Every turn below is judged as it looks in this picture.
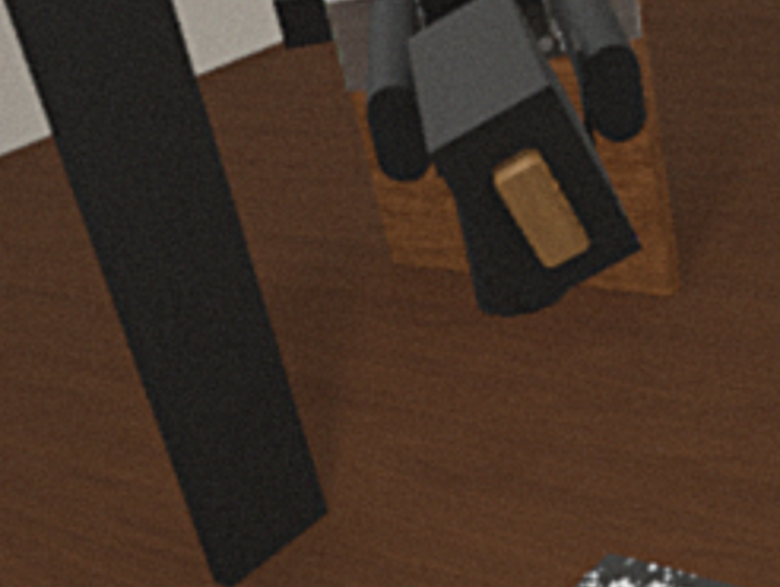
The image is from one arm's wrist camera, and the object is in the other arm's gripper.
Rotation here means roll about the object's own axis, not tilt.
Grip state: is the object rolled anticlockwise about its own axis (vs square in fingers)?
yes

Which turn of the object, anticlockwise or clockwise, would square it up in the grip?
clockwise
